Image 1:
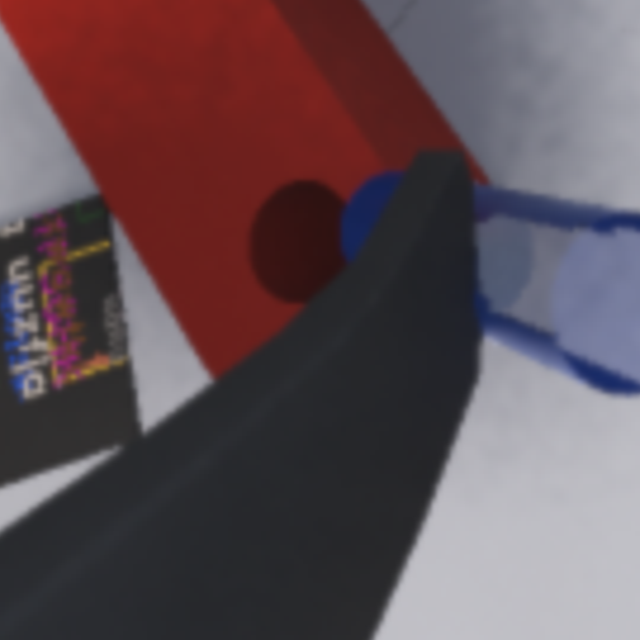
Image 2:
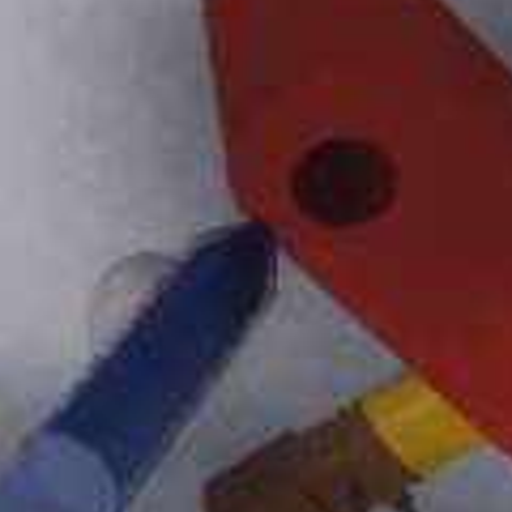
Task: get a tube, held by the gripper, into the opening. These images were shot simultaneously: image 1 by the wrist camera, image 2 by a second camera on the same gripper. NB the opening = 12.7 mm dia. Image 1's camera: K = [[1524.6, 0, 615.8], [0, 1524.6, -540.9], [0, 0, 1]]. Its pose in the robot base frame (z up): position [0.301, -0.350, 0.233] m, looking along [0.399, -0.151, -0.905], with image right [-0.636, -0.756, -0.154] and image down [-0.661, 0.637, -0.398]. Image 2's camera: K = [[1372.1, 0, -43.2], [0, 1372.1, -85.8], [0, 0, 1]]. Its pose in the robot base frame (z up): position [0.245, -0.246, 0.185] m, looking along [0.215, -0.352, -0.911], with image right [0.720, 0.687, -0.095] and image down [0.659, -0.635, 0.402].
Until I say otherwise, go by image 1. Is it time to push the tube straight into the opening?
Not yet. Tilt the tube's tail end 6° toward the top of the picture and 29° away from the viewer, pivoting on its tip. Shift the tube 0.7 mm toward the bottom of the picture and 9.9 mm away from the viewer. Then guide it straight in.
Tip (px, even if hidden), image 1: [371, 220]
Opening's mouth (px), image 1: [301, 241]
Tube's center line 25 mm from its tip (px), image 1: [427, 238]
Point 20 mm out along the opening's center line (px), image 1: [234, 253]
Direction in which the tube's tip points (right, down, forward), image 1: [-0.36, 0.36, 0.86]
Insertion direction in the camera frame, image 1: [0.15, 0.40, 0.90]
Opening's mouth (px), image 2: [344, 183]
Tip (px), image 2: [266, 227]
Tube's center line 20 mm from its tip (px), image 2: [189, 327]
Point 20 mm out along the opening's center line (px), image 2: [374, 293]
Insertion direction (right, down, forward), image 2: [0.10, -0.40, 0.91]
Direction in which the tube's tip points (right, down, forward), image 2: [0.58, -0.36, 0.73]
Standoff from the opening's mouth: 4.8 mm
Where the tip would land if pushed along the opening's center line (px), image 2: [261, 203]
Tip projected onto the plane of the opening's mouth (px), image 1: [383, 218]
